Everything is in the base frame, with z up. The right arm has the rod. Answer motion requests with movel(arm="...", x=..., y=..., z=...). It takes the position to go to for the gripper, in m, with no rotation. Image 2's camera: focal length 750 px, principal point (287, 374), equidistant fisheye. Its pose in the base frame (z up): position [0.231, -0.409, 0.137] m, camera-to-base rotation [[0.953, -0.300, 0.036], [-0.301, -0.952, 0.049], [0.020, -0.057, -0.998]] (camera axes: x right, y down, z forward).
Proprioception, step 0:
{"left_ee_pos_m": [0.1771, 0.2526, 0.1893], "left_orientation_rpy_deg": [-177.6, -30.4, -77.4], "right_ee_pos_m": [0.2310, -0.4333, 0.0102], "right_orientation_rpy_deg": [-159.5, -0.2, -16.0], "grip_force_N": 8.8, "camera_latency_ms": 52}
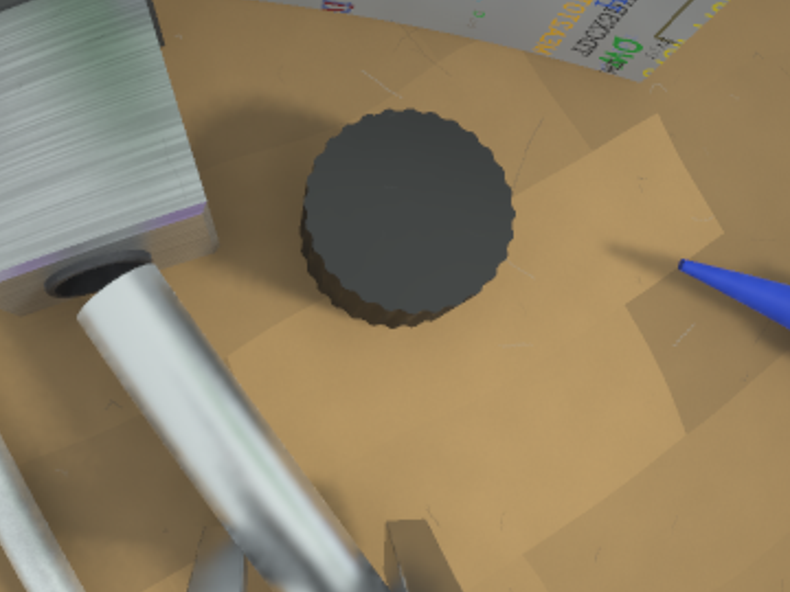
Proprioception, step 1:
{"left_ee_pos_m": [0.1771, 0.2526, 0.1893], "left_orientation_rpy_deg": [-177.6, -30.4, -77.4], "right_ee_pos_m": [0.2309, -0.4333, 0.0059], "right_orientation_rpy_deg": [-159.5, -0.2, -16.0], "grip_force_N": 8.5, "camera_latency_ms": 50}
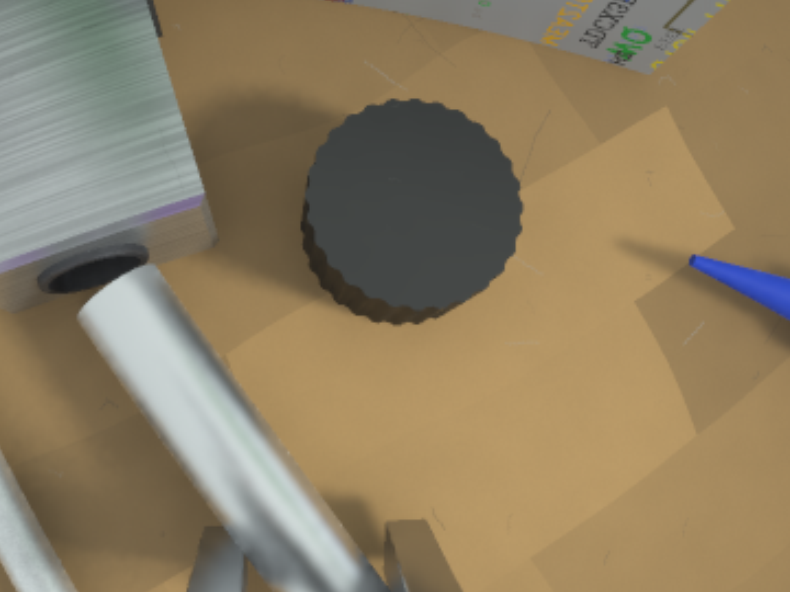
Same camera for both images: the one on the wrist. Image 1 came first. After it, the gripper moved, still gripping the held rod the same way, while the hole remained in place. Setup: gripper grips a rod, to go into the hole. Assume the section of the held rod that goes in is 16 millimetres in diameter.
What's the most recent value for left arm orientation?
[-177.6, -30.4, -77.4]
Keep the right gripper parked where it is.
movel(arm="right", x=0.2309, y=-0.4333, z=0.0059)
